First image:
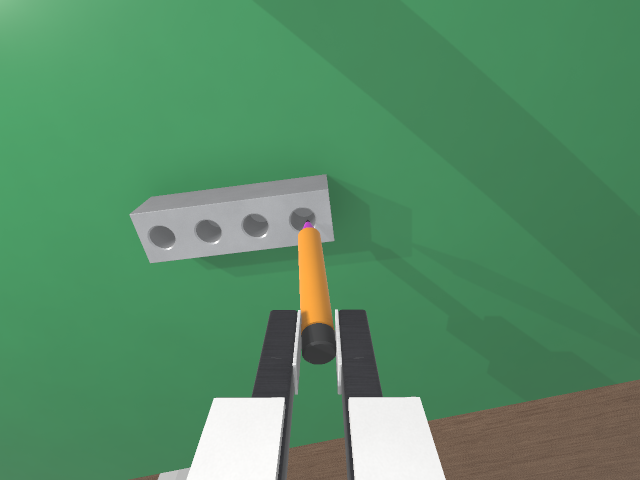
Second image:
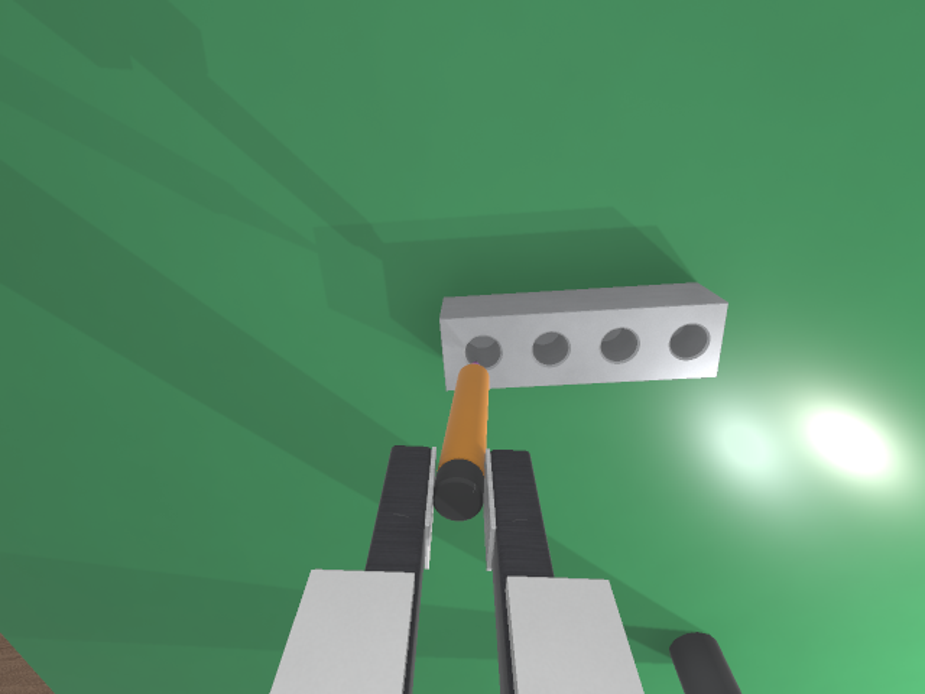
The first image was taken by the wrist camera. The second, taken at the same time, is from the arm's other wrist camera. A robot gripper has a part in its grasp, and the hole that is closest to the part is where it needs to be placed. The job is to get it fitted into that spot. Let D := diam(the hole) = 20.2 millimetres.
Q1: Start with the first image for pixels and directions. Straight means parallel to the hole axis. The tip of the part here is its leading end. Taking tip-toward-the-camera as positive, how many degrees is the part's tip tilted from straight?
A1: 5 degrees
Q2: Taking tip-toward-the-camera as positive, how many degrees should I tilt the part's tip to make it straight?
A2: -5 degrees
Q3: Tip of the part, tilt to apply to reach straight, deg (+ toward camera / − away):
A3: -5°
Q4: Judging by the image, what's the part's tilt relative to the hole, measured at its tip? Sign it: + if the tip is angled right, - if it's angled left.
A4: -3°
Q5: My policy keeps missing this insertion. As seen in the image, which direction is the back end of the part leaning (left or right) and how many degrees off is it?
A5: Right, 3 degrees
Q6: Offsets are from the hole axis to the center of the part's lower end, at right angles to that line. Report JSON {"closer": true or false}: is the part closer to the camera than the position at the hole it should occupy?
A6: {"closer": true}
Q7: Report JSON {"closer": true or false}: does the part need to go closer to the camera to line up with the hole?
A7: {"closer": false}
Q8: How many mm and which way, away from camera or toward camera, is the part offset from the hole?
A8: 3.1 mm toward the camera.
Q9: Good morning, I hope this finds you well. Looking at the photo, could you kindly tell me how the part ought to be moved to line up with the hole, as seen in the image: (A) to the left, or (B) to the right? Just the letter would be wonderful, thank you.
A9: A
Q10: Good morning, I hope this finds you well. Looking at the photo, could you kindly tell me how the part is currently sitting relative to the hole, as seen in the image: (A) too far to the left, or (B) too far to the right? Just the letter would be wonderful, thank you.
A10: B
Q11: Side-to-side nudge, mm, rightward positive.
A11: -3.6 mm
